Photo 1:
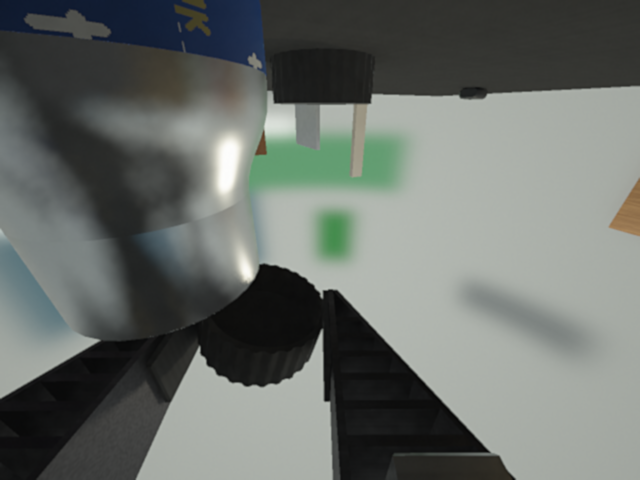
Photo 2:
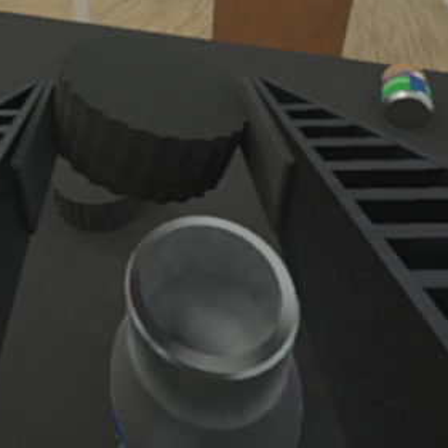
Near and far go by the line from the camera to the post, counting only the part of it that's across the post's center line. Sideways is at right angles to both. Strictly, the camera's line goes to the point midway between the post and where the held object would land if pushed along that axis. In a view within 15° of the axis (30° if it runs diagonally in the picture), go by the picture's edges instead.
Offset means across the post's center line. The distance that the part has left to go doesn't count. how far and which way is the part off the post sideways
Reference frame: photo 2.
16.5 mm left
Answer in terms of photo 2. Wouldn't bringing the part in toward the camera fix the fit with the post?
Yes
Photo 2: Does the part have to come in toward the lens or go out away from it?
in
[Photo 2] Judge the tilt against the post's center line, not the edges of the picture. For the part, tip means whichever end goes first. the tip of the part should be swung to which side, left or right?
right
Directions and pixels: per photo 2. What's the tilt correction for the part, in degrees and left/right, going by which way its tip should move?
16° right
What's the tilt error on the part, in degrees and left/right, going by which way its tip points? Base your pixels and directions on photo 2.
16° left
